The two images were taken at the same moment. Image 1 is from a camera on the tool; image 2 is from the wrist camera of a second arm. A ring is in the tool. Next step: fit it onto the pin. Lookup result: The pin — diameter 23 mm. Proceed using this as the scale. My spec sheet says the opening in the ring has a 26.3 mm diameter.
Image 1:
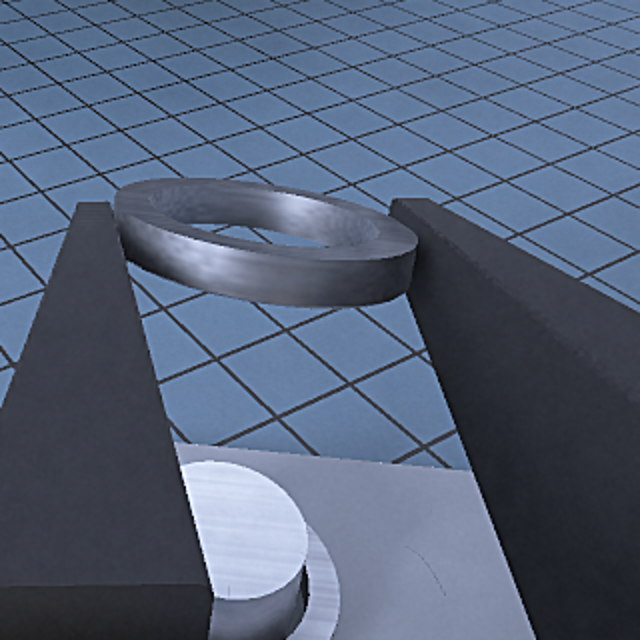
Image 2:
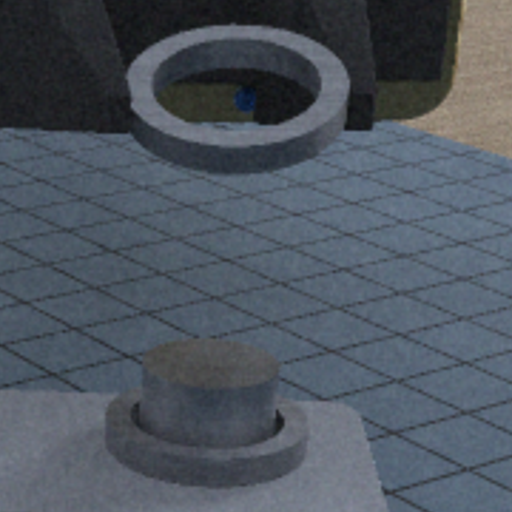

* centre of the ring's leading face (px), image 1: [254, 255]
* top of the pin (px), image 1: [223, 525]
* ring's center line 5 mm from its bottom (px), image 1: [260, 215]
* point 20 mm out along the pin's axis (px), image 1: [238, 421]
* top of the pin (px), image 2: [211, 362]
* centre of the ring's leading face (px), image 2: [234, 112]
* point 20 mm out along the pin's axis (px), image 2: [219, 249]
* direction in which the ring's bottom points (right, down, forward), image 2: [0.08, 0.71, 0.71]
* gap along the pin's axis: 44 mm
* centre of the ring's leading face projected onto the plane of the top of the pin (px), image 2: [214, 370]
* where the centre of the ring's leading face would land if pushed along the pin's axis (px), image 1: [219, 503]
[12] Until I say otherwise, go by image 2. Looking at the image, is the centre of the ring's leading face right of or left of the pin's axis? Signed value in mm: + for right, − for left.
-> 1
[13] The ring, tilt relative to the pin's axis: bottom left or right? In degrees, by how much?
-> right, 2°
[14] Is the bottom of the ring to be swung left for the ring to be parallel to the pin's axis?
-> yes
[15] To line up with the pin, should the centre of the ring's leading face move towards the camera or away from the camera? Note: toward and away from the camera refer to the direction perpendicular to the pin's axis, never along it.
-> away
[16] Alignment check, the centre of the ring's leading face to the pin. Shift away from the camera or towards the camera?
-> away
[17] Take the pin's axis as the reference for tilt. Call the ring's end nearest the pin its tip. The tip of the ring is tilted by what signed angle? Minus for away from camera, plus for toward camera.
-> -19°
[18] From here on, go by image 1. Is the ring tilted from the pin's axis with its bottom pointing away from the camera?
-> no
